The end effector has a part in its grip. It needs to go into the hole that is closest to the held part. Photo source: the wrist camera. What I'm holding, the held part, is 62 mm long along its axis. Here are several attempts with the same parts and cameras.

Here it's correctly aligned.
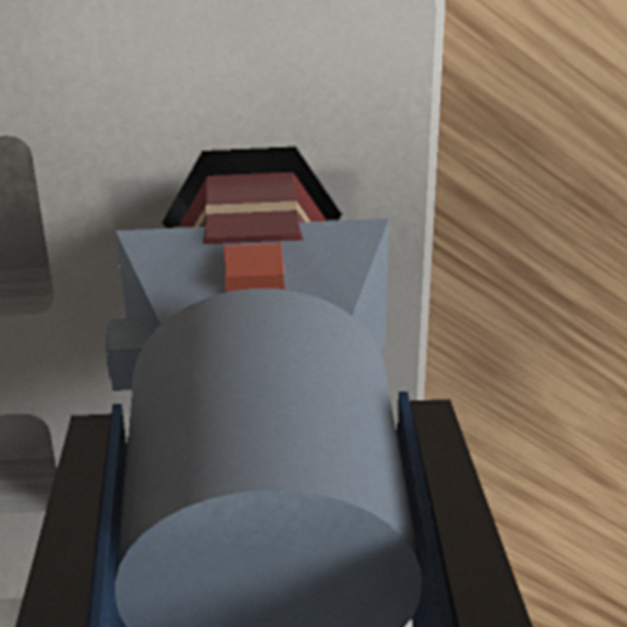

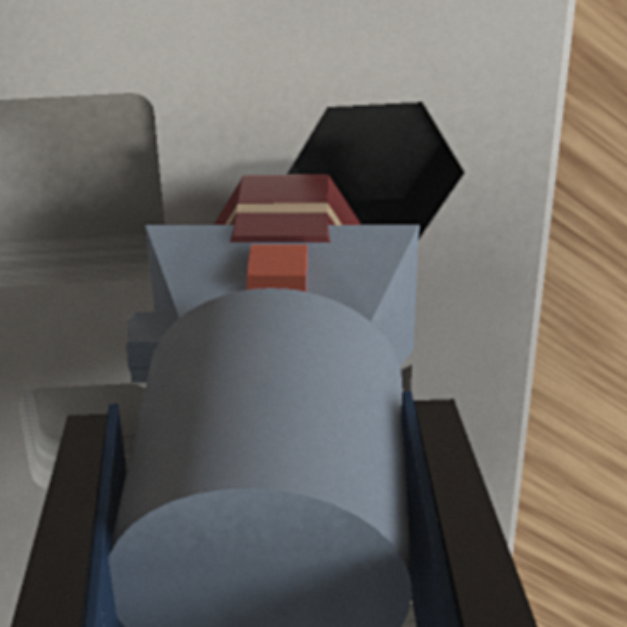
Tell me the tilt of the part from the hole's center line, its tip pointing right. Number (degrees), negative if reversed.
6

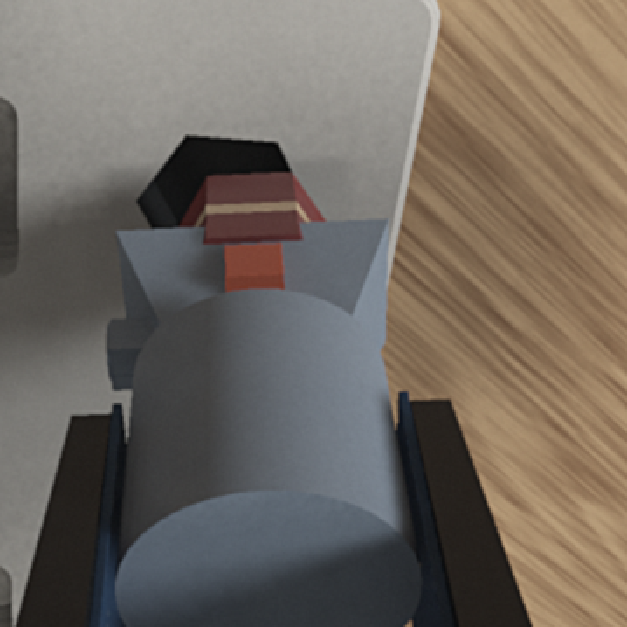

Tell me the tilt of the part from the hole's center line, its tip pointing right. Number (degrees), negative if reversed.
0

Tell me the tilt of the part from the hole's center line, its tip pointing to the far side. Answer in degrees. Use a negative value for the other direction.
0

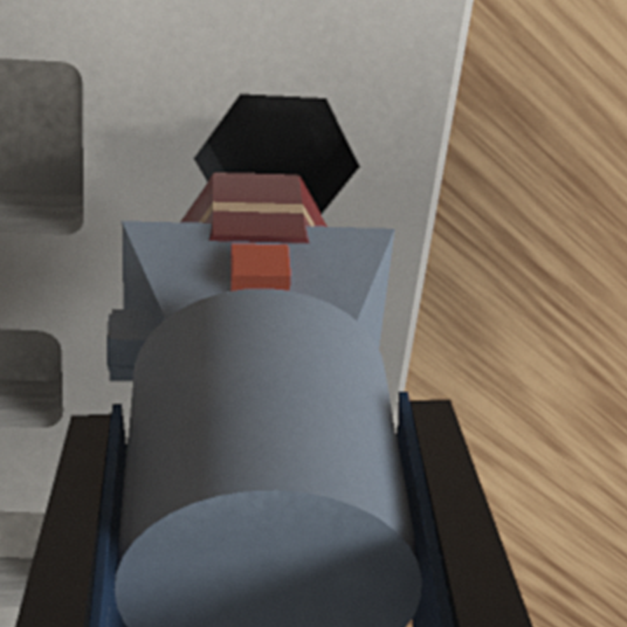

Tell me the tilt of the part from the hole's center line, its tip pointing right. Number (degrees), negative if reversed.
0

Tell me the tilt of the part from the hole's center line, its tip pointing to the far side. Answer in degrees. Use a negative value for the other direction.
0

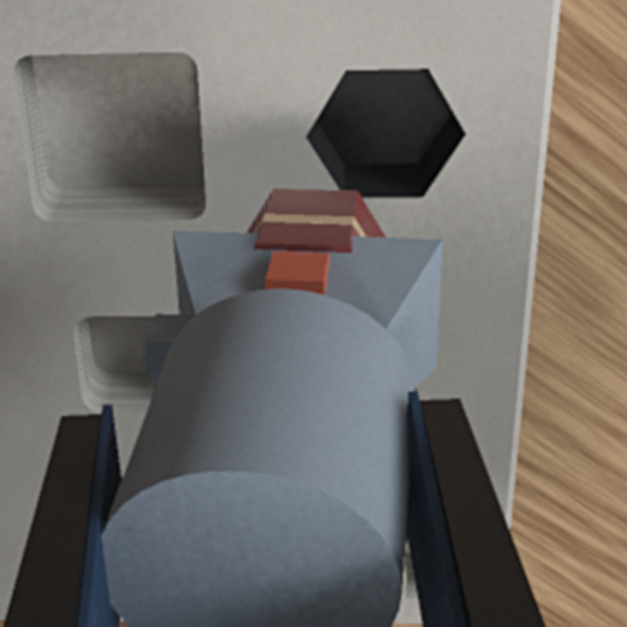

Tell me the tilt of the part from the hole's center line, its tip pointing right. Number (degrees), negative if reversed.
6

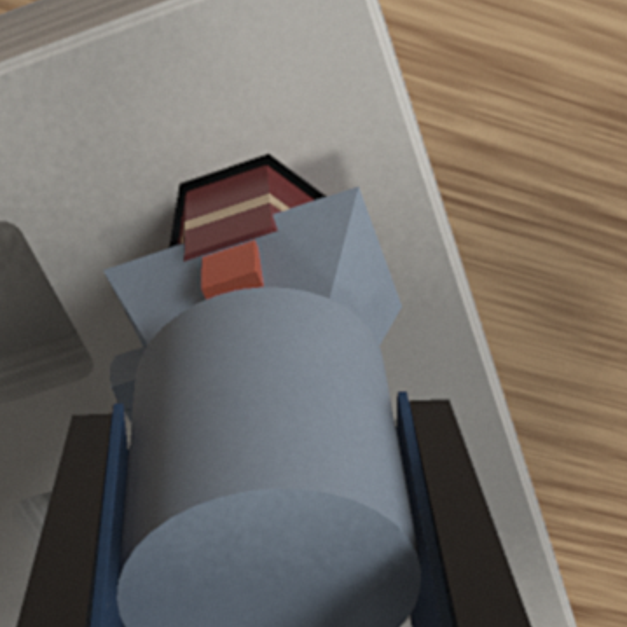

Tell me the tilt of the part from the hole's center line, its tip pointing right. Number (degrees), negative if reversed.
0

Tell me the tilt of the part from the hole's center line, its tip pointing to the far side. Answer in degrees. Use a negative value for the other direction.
0

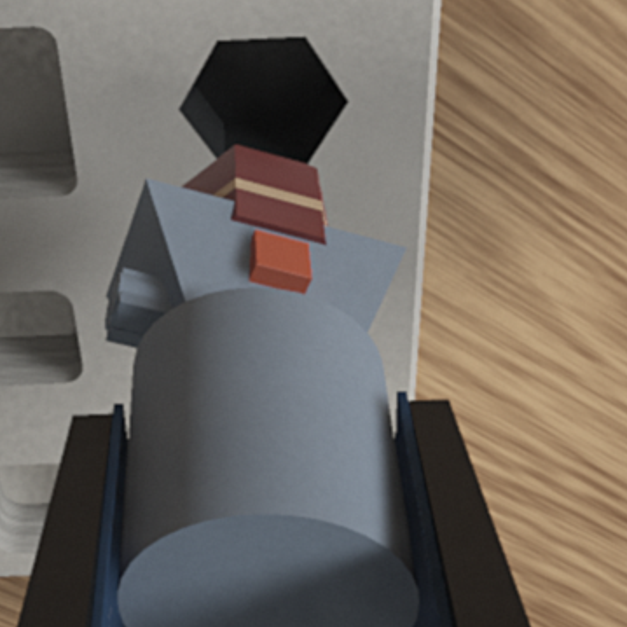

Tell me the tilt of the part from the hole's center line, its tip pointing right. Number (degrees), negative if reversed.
0

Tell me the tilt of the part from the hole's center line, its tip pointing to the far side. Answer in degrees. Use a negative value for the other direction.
0

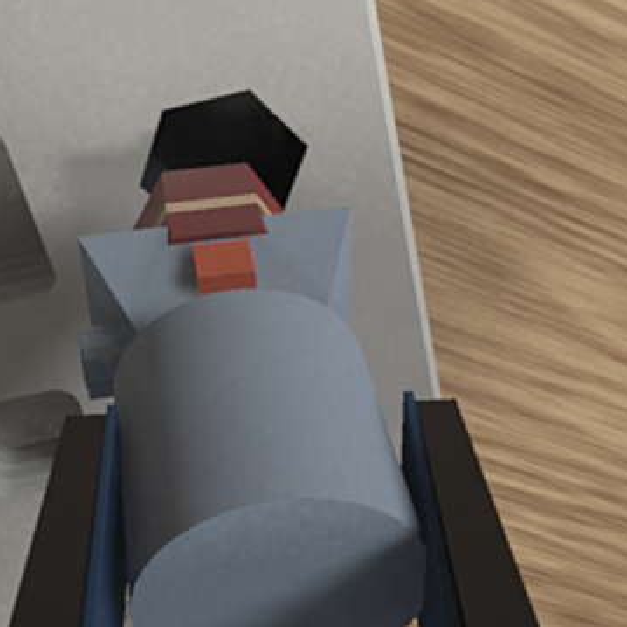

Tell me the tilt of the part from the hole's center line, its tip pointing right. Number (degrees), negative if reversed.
-3

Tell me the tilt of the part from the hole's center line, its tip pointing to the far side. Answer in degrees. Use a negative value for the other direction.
-1
